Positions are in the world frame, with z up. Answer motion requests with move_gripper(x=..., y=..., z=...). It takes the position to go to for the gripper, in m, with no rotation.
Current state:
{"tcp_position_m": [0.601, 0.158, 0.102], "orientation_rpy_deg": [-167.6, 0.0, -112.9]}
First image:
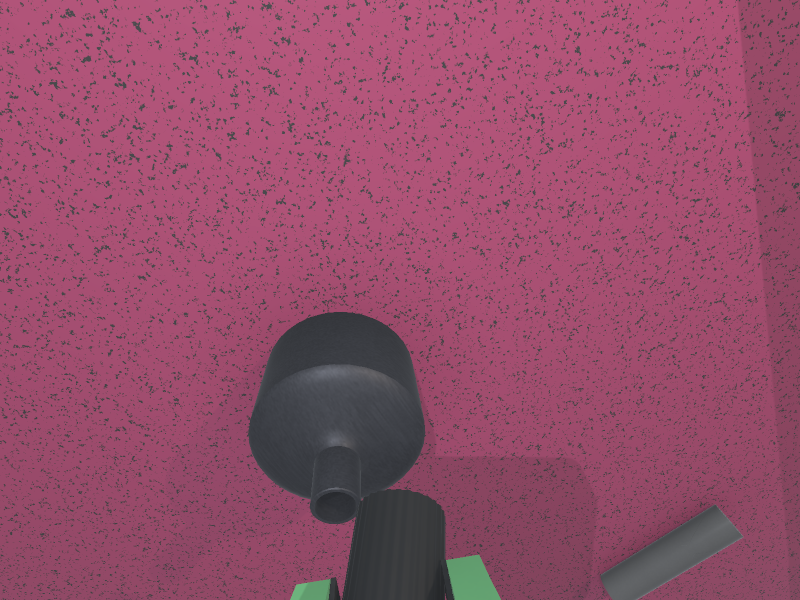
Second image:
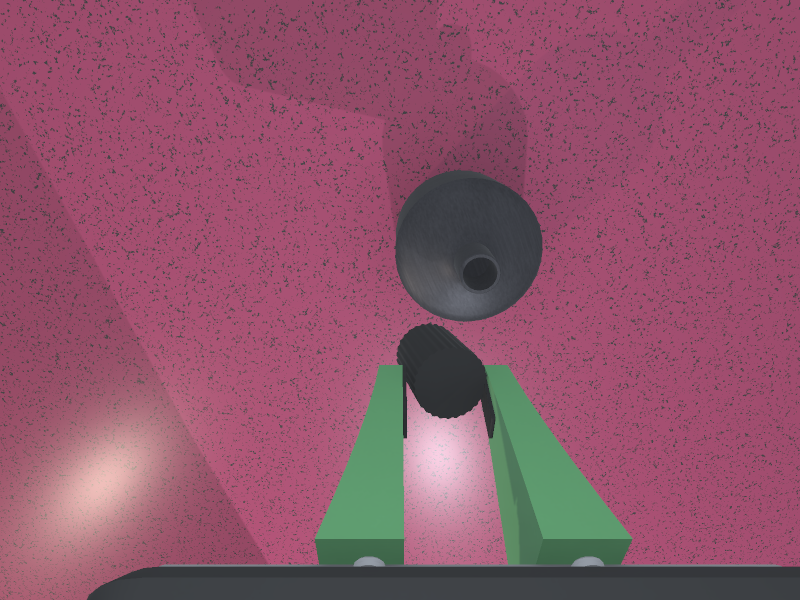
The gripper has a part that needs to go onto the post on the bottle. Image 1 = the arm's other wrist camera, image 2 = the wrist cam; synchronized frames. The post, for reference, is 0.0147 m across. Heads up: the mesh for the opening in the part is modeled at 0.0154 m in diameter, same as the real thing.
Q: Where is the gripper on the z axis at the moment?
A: 0.102 m
